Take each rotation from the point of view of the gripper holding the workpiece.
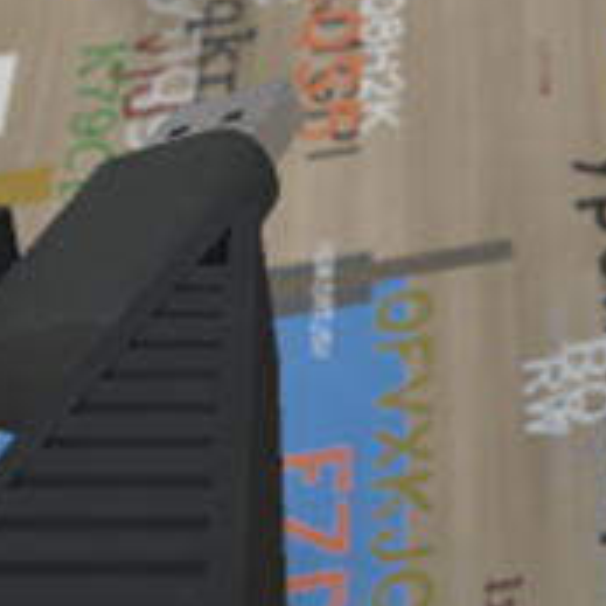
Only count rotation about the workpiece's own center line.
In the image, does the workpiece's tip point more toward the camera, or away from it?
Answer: Away

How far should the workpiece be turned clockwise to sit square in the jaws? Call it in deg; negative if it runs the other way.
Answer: 17
